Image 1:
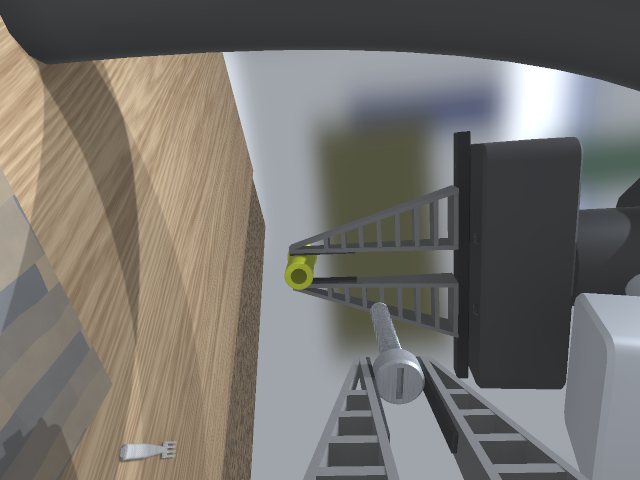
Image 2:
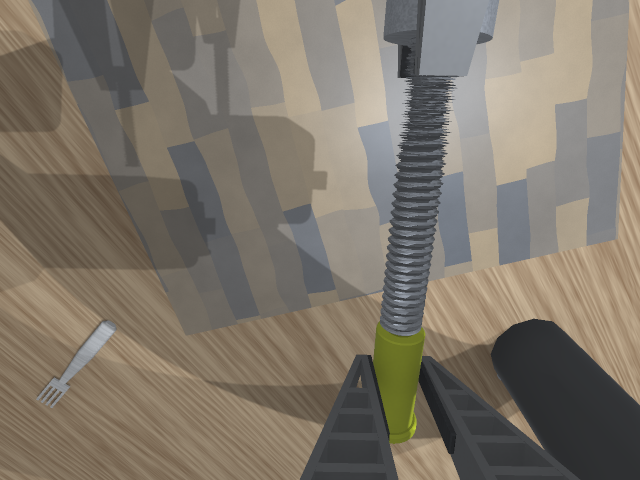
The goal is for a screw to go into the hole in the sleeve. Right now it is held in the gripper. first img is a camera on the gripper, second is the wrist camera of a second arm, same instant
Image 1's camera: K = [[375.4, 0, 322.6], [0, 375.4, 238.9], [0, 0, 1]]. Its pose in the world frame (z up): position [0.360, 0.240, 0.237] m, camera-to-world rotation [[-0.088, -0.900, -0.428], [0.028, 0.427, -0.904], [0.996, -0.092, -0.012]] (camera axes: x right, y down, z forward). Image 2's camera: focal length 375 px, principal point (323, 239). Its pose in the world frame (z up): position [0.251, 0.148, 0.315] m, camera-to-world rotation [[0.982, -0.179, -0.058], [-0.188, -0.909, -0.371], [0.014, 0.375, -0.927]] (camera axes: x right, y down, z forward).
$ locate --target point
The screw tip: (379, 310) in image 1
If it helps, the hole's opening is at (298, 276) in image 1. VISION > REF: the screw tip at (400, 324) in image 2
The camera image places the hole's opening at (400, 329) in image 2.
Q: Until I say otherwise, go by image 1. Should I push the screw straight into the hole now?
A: Not yet. Tilt the screw's back end 2.3° to the right, pivoting on its tip. Shift the screw 35.7 mm to the left and 11.2 mm nearer to the camera. Then push it straight in.
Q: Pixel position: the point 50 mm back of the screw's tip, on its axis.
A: (397, 374)
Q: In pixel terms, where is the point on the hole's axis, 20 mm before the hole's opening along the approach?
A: (296, 290)
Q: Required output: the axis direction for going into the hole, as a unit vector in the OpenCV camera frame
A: [-0.01, -0.23, 0.97]
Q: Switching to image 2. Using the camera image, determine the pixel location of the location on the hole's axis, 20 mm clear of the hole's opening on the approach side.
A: (407, 270)
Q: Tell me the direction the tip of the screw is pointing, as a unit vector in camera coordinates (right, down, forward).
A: [-0.04, 0.94, 0.34]
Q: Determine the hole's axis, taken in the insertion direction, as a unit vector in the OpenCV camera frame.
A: [-0.03, 0.93, 0.37]
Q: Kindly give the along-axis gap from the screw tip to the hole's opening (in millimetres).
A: 26.5 mm
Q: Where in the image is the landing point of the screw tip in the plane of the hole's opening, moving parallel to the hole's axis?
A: (387, 429)
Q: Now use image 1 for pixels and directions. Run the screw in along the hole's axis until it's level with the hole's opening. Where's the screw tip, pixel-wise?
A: (371, 289)
